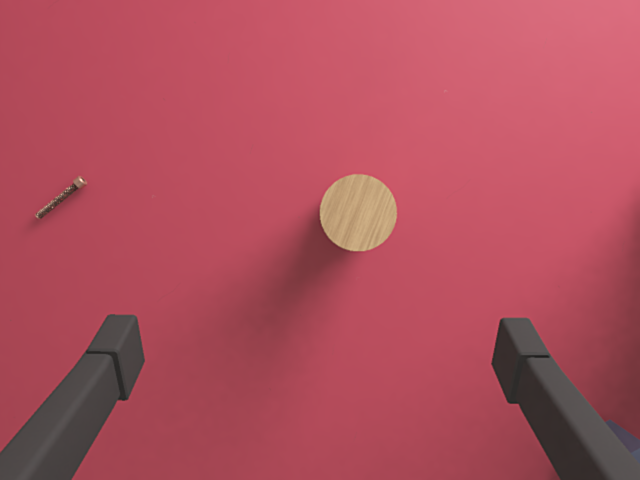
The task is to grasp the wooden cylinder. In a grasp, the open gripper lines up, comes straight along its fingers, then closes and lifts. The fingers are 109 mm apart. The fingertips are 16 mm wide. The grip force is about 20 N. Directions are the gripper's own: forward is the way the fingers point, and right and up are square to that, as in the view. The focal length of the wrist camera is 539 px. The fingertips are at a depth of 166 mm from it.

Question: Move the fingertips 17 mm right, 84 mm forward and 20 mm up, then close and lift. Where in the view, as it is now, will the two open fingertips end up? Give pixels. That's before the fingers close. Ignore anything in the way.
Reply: (233, 180) and (486, 183)

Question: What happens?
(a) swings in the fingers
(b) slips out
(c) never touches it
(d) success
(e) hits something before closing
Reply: d

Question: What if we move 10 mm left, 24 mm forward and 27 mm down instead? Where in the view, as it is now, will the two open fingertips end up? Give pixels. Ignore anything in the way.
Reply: (143, 357) and (437, 360)

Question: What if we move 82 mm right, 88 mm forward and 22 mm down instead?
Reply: (377, 261) and (608, 263)

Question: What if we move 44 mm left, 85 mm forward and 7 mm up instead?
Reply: (97, 206) and (343, 208)

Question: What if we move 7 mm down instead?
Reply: (145, 357) and (491, 360)

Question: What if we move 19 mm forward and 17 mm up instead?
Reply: (151, 261) and (486, 264)

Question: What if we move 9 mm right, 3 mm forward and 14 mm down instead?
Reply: (179, 369) and (514, 371)

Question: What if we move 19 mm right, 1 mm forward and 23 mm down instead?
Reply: (210, 393) and (541, 396)
